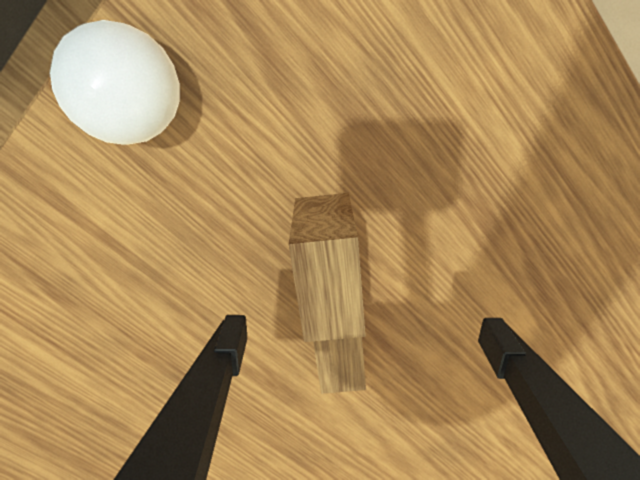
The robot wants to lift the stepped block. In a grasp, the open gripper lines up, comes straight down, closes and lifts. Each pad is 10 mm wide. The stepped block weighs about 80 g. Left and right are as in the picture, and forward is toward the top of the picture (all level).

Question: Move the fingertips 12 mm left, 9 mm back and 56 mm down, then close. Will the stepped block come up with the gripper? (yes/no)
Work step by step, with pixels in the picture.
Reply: Open fingertips: (242, 274) and (417, 276)
Their height above the table: 25 mm
Way in: clear.
The fingers overlap it by 32 mm from their tips.
Width at the pads: 31 mm
Once gripped, the pads press on it about 5° from head-on.
Weight: about 80 g
Center of mass: (331, 287), 10 mm horizontally from the middle of where it's gripped
The pads can hold that.
Answer: yes
